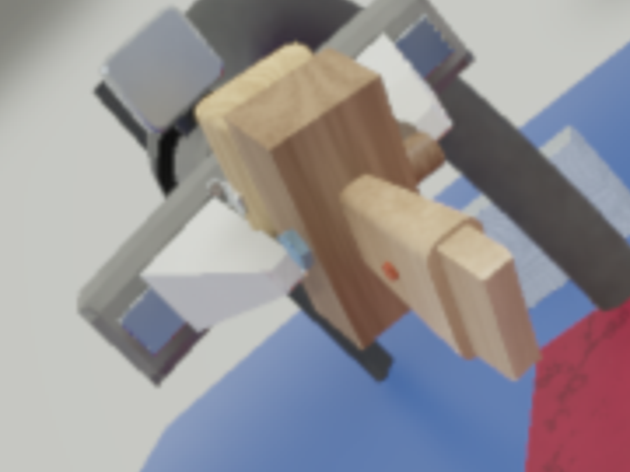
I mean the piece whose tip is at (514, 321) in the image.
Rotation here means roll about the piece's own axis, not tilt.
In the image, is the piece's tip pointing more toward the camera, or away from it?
toward
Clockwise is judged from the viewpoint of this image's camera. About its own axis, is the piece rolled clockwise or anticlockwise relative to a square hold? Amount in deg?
clockwise, 12°
